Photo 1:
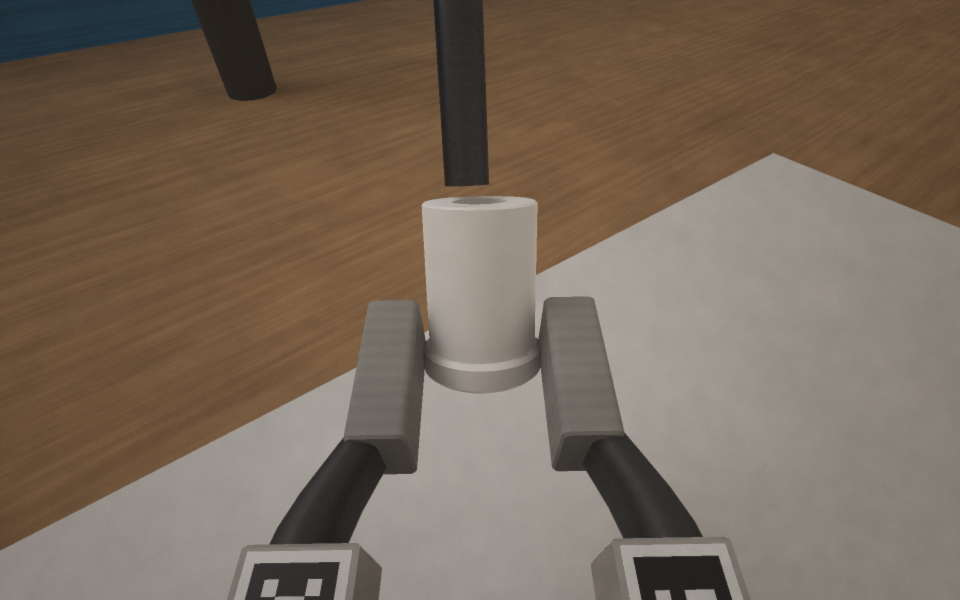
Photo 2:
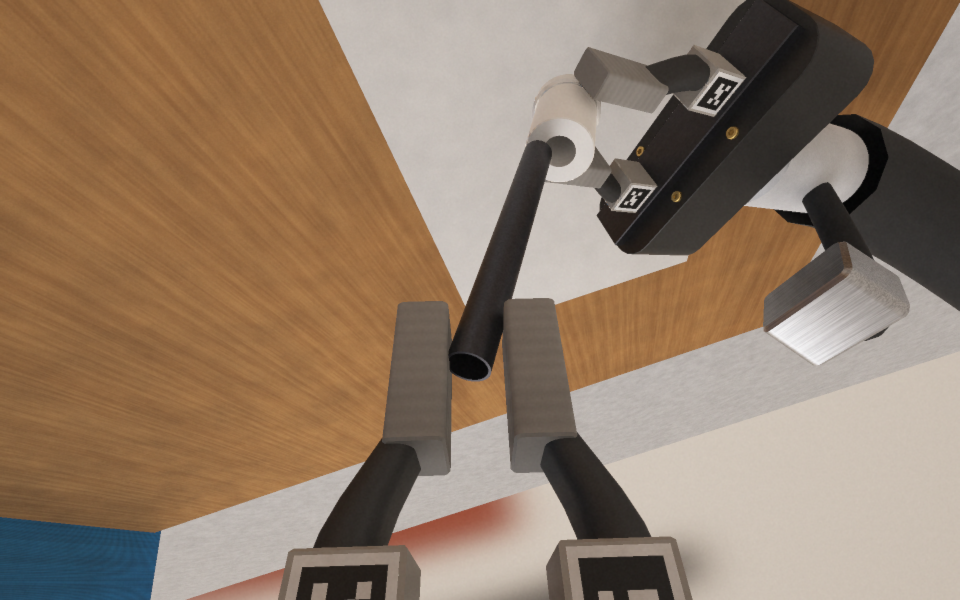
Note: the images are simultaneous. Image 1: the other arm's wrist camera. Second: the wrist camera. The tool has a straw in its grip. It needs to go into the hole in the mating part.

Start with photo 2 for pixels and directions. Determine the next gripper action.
Swing the straw's tail end 2 deg to the right, pivoting on its tip. Move the straw 6.9 mm to the right and 0.7 mm nearer to the camera. Then guide it straight in.
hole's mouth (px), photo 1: [479, 201]
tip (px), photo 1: [467, 185]
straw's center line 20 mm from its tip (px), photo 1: [462, 84]
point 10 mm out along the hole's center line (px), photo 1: [478, 149]
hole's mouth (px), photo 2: [559, 151]
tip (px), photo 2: [537, 153]
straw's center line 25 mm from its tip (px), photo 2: [525, 192]
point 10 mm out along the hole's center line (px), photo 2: [556, 165]
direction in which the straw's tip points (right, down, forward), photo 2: [0.24, -0.69, 0.68]
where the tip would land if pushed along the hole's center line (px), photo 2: [538, 150]
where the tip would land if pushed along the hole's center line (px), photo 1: [467, 198]

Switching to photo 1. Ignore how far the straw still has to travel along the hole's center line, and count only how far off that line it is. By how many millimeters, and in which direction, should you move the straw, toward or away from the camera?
6.5 mm toward the camera

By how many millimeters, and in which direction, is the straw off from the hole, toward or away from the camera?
6.5 mm away from the camera

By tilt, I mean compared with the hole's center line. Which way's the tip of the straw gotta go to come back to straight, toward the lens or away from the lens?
Away
